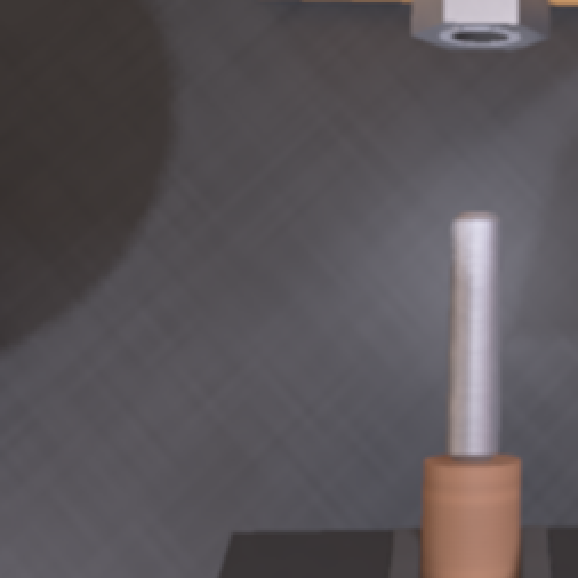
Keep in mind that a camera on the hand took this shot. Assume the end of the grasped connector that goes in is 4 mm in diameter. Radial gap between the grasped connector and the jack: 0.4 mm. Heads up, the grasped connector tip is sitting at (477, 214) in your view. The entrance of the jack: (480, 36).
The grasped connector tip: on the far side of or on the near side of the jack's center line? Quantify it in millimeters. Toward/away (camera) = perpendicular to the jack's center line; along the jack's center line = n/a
far side, 1 mm
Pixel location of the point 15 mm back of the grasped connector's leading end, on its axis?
(473, 416)
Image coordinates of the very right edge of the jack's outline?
(509, 37)
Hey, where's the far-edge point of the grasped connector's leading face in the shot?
(477, 215)
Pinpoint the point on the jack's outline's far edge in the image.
(480, 43)
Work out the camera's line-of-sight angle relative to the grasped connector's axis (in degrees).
85.5 deg
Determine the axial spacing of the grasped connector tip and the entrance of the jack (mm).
14 mm
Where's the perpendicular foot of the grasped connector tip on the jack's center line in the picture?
(476, 213)
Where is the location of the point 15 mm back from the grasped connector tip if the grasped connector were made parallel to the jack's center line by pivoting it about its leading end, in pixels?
(473, 416)
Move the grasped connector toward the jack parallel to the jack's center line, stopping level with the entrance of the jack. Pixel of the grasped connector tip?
(481, 39)
